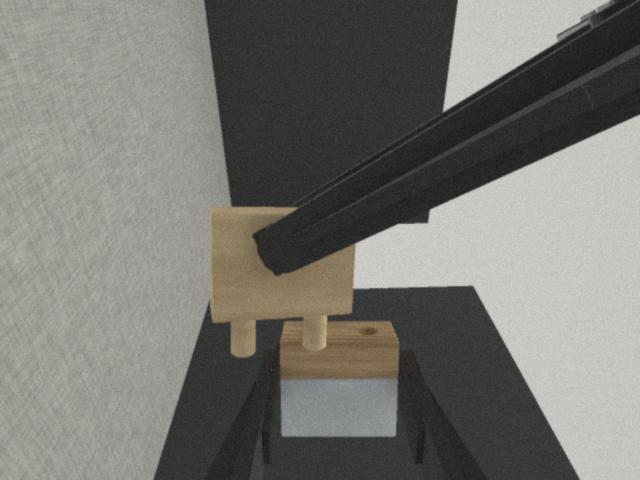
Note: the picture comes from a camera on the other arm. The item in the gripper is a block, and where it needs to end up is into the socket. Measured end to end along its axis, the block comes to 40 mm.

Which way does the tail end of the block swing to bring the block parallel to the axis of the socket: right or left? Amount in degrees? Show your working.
Leading end at (279, 349)
30 mm back along its center line: (281, 247)
If it were straight, that would be at (277, 248)
The difference has a component of 4.6 px right
At about 3.66 px/mm, that's 4.6 / 3.66 = 1.3 mm
Its tail end leans asin(1.3 / 30) = 2° that way, so its leading end points left
=> 2° left

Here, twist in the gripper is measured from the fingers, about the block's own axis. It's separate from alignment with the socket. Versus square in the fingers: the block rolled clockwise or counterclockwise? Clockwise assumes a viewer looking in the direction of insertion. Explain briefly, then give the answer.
Across its leading end, its midline runs from (231, 354) to (324, 345)
Square in the fingers, that would run from (232, 348) to (326, 351)
So it's rolled about 17° counterclockwise
=> counterclockwise

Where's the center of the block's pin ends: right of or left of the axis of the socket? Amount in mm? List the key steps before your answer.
Leading end at (279, 349), socket at (338, 331)
Gap along the axis ≈ 5.7 mm
Pushed straight in, it lands at (279, 368)
Its miss has a component of 58.2 px left
Scale that way ≈ 3.11 px/mm
Offset = 58.2 / 3.11 = 18.7 mm
=> 18.7 mm left

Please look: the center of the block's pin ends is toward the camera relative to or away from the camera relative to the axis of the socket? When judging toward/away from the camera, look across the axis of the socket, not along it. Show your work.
Leading end at (279, 349), socket at (338, 331)
Gap along the axis ≈ 5.7 mm
Pushed straight in, it lands at (279, 368)
Its miss has a component of 35.9 px toward the camera
Scale that way ≈ 1.35 px/mm
Offset = 35.9 / 1.35 = 26.6 mm
=> toward

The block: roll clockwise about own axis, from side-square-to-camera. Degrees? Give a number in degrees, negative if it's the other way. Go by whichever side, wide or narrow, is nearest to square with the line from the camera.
-12

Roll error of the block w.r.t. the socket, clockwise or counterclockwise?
counterclockwise

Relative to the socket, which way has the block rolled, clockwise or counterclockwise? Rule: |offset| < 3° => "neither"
counterclockwise
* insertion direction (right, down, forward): [0.00, 0.98, 0.21]
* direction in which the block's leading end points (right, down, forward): [-0.04, 0.98, 0.20]
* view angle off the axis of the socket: 67°
